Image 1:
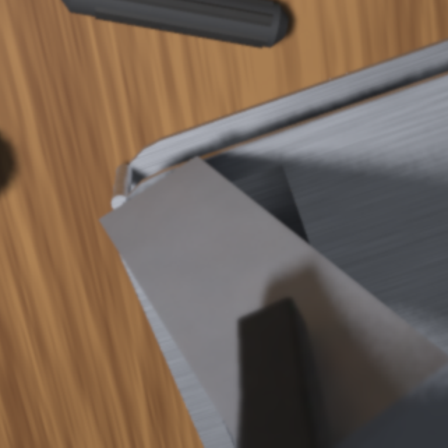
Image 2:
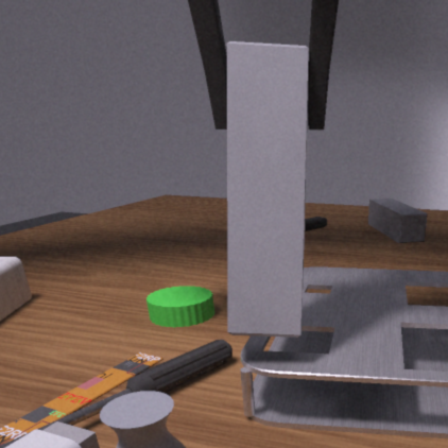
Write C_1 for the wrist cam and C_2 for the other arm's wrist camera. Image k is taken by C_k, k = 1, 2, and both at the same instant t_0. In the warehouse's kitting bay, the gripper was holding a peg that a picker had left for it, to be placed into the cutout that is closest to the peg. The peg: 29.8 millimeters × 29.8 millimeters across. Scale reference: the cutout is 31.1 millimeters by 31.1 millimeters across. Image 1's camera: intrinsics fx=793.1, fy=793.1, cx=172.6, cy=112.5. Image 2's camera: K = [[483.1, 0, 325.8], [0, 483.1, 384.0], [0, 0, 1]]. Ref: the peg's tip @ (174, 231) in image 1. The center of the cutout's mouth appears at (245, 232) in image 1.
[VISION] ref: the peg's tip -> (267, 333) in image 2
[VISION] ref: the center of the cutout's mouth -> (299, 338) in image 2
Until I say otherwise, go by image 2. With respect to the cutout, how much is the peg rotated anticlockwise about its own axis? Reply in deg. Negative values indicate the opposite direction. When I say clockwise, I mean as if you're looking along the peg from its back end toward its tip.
8
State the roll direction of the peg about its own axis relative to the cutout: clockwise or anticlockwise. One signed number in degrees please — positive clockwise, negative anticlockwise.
-8
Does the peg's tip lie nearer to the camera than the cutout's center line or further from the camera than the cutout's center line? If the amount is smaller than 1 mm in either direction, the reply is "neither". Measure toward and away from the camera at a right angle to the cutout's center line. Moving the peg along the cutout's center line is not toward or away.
Nearer
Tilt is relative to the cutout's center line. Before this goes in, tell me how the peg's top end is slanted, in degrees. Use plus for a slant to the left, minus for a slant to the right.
-3°
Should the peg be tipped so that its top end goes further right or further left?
left
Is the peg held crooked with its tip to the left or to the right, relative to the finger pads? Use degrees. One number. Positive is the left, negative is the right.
3
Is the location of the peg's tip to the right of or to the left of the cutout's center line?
Left
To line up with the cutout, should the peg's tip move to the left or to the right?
Right
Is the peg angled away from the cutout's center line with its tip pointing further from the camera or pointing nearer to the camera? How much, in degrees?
18° nearer
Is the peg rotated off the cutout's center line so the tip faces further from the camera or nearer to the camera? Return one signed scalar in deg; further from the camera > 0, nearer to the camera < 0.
-18
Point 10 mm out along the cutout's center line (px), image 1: (249, 249)
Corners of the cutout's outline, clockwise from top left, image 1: (172, 201), (282, 164), (316, 261), (210, 295)
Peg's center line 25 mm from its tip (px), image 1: (205, 268)
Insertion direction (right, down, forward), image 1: [-0.01, -0.32, 0.95]
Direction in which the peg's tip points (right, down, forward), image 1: [-0.29, -0.21, 0.93]
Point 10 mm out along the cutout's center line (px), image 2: (299, 318)
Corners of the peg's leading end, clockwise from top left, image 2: (231, 335), (240, 329), (299, 331), (297, 337)
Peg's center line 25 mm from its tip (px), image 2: (268, 274)
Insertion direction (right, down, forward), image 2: [-0.01, 0.87, 0.49]
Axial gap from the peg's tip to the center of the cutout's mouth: 9.3 mm
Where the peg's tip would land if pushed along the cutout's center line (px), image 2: (268, 352)
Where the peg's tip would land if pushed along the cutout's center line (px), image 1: (173, 215)
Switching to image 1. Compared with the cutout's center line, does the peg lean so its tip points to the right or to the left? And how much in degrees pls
17° left
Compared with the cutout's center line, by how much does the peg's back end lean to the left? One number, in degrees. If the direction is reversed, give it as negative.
-17
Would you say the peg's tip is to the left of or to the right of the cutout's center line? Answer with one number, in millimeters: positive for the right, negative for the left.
-19.0
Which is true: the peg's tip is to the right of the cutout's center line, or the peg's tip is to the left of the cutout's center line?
Left
